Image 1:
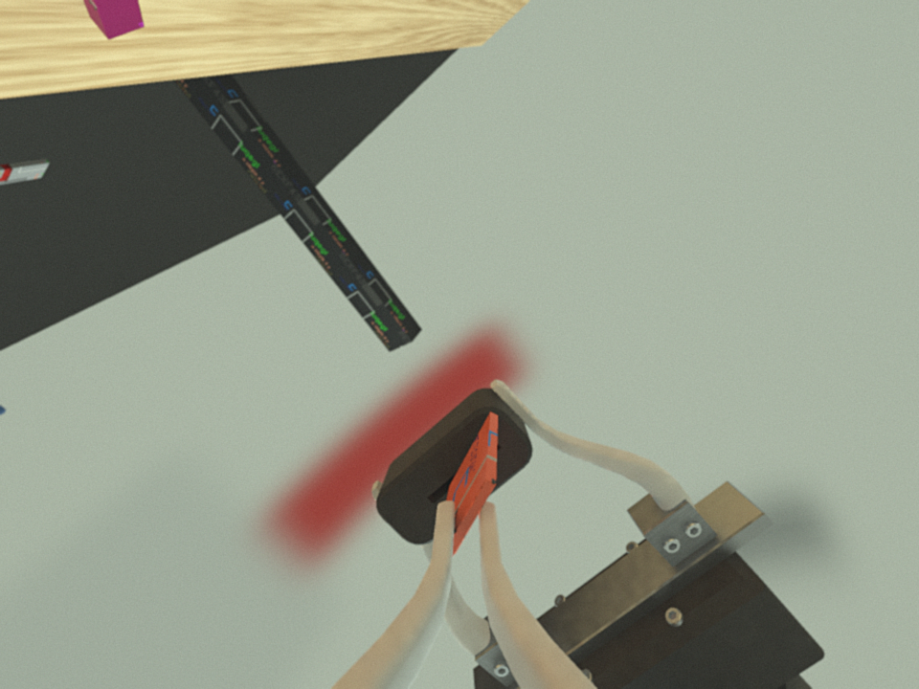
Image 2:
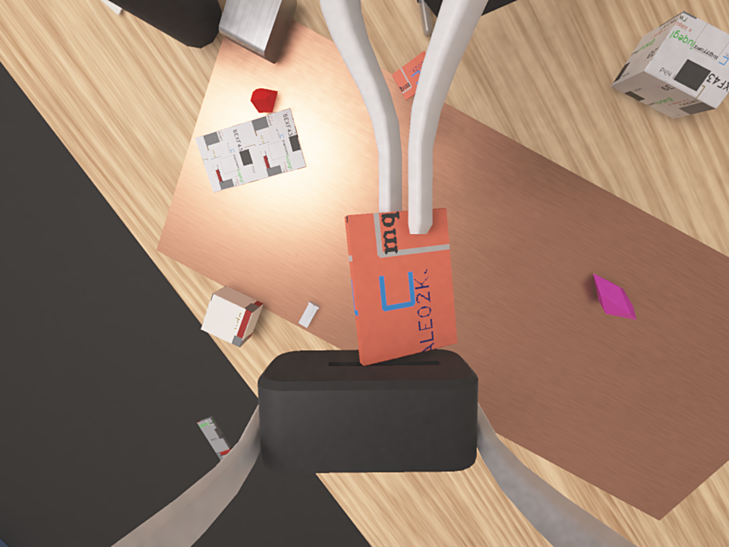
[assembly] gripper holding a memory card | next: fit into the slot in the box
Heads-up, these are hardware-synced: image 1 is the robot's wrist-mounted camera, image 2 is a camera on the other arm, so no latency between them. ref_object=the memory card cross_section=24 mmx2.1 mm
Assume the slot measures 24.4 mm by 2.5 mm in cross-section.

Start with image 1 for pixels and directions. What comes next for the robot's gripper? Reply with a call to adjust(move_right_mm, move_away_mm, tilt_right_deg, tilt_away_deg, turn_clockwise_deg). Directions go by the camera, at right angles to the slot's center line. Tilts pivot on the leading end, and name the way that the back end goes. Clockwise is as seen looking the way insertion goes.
adjust(-2.5, 6.7, 4, -3, 22)
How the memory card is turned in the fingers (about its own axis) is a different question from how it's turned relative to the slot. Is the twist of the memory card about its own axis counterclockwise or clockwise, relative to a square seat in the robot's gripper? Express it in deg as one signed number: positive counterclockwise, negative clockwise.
-26
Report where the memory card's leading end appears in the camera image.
(473, 451)
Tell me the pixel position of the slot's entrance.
(463, 473)
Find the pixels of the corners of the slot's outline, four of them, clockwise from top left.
(426, 497), (495, 440), (501, 447), (433, 504)
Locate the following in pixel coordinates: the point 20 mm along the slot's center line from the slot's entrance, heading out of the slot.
(462, 516)
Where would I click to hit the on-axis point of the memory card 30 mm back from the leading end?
(462, 525)
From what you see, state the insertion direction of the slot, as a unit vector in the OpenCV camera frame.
[0.02, -0.19, 0.98]
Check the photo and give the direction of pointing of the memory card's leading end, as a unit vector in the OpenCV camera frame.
[0.10, -0.23, 0.97]
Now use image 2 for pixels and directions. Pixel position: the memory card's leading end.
(410, 353)
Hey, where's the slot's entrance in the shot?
(384, 363)
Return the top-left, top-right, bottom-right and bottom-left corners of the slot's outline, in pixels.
(328, 362), (438, 360), (441, 365), (327, 366)
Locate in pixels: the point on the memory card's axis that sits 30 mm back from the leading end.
(398, 220)
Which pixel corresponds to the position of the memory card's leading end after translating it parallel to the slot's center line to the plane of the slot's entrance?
(410, 357)
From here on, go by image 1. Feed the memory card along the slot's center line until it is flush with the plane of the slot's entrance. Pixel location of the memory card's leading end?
(473, 449)
